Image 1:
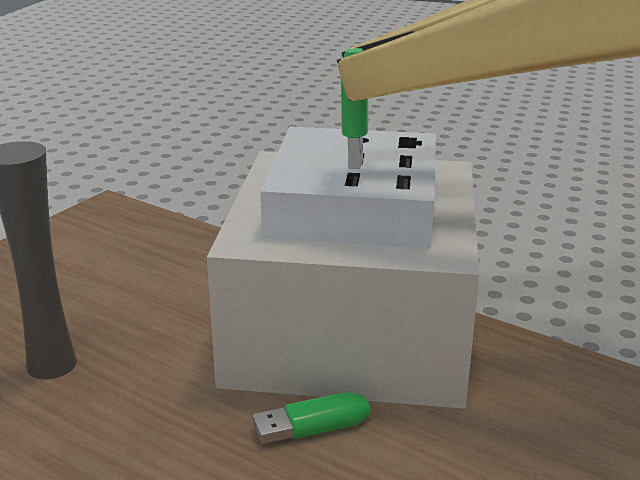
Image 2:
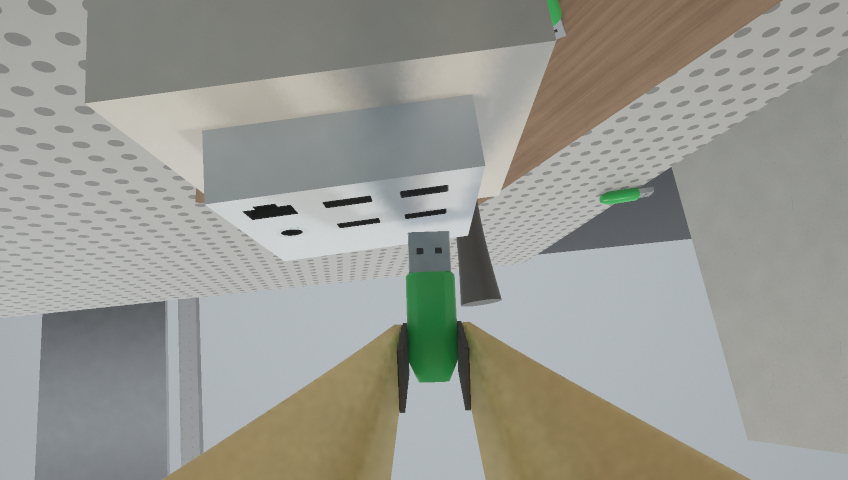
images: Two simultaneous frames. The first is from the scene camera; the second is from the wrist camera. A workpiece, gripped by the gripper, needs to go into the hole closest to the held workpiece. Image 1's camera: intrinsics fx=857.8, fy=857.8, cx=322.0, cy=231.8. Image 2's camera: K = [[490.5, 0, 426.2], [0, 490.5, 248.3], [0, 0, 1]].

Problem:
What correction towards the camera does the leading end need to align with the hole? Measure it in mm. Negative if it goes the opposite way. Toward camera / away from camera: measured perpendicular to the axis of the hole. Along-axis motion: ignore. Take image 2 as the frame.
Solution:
-1.0

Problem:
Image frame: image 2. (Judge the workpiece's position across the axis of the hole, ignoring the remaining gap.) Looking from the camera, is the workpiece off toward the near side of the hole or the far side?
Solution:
Near side

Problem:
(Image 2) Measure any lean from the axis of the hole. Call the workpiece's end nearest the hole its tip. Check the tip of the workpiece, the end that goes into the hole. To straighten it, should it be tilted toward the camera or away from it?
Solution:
Away from it

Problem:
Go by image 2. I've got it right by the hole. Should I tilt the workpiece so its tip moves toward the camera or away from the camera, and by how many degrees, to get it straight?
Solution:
Tip away from the camera, 2.4°

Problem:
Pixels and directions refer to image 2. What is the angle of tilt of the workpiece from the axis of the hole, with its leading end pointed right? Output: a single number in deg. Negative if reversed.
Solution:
6.0
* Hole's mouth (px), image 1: [352, 179]
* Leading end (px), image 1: [355, 164]
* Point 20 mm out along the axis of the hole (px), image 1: [353, 129]
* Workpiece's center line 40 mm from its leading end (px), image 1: [354, 55]
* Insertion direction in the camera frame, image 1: [0.00, 0.89, 0.47]
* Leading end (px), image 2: [428, 233]
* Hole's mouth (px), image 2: [425, 213]
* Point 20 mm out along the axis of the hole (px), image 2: [435, 279]
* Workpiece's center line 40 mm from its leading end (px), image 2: [433, 374]
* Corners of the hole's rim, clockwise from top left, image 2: [404, 214], [446, 208], [446, 213], [405, 219]
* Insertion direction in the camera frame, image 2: [-0.14, -0.96, 0.24]
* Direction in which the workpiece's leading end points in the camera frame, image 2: [-0.04, -0.98, 0.19]
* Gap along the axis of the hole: 6.3 mm
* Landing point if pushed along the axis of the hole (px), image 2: [425, 212]
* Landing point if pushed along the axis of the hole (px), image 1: [355, 179]
